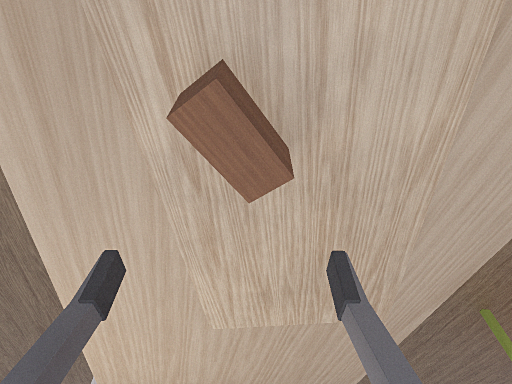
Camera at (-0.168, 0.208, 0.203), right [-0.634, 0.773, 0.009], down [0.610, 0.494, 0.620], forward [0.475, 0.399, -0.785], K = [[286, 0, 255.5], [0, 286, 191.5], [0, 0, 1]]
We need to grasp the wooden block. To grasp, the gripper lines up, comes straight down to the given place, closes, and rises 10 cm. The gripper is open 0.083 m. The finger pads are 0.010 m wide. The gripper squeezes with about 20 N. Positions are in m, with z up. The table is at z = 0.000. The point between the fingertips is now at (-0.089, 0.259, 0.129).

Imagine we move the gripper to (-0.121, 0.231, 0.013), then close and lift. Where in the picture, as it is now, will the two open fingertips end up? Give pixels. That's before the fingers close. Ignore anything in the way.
(168, 67) and (299, 69)

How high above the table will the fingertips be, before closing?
0.013 m

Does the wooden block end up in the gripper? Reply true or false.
false
